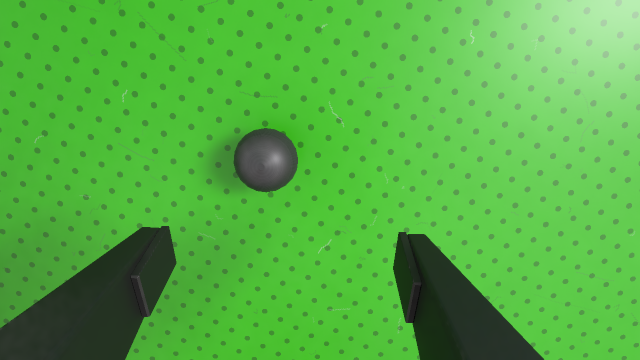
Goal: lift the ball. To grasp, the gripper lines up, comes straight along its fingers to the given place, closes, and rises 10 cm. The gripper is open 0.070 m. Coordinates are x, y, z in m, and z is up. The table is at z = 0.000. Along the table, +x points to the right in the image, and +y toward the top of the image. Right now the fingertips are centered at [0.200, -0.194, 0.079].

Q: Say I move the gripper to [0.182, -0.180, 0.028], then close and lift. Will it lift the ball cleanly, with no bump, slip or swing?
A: No

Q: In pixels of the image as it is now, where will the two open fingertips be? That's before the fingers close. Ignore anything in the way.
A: [173, 167] and [333, 171]

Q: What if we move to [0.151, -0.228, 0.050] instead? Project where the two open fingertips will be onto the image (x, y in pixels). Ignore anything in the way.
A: [89, 291] and [259, 295]

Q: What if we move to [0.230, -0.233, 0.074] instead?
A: [273, 341] and [471, 346]

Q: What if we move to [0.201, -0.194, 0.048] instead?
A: [206, 212] and [384, 217]

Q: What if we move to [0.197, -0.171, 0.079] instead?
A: [157, 173] and [390, 179]

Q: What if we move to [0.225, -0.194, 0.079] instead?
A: [252, 244] and [474, 250]

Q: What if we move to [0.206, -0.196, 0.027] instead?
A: [231, 200] and [387, 204]

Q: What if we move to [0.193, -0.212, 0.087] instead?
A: [145, 309] and [374, 314]

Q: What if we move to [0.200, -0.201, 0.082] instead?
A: [172, 267] and [395, 273]
